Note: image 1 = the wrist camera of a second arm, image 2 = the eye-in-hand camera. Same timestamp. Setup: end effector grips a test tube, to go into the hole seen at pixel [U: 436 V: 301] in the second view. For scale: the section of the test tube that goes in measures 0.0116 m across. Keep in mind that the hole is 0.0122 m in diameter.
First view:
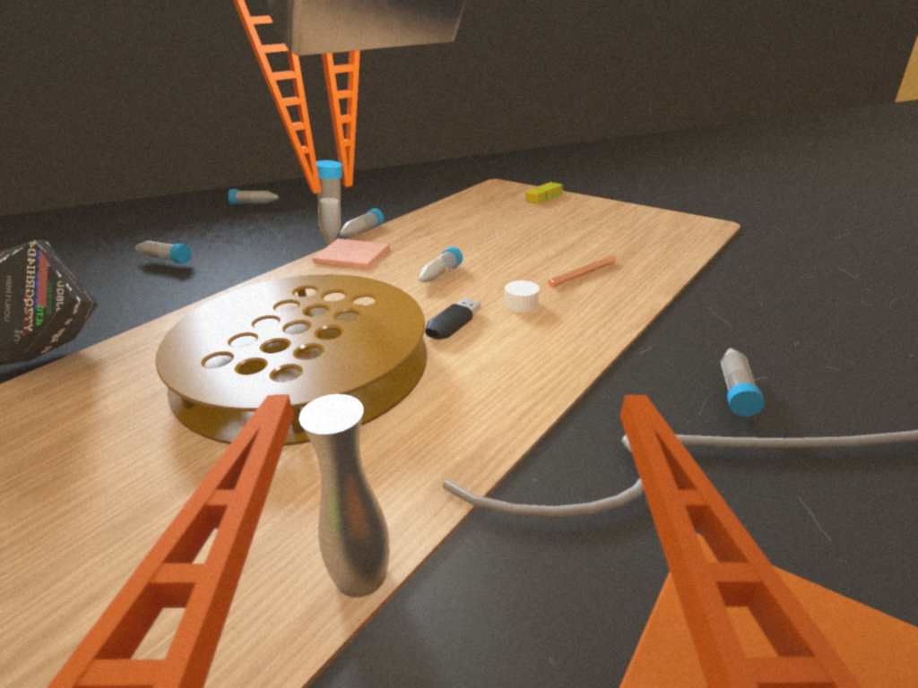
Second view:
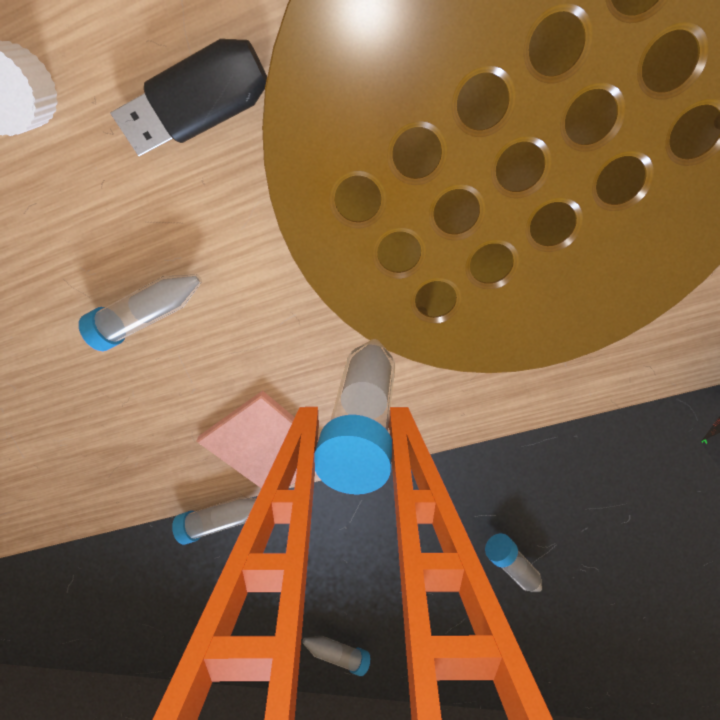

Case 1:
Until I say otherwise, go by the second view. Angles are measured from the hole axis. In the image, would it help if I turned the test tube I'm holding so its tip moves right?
No

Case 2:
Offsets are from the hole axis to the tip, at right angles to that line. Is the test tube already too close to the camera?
Yes

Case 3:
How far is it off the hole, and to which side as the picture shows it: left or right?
18 mm to the left

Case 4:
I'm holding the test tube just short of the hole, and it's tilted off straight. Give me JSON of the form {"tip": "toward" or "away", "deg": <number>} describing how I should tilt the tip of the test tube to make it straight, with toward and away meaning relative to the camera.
{"tip": "toward", "deg": 5}

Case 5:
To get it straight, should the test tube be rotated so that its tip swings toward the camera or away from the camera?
Toward the camera

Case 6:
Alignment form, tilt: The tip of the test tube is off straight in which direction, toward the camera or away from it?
The tip is off straight by 5° away from the camera.
